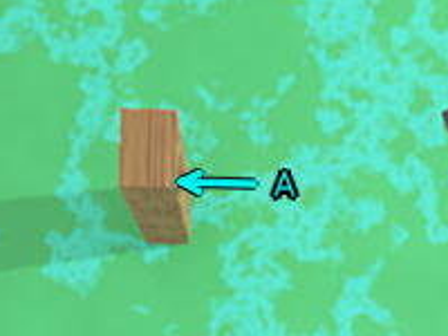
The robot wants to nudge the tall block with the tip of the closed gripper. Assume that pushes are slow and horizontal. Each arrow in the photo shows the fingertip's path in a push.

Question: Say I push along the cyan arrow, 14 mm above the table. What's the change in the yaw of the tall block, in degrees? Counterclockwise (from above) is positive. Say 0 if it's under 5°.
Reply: 21
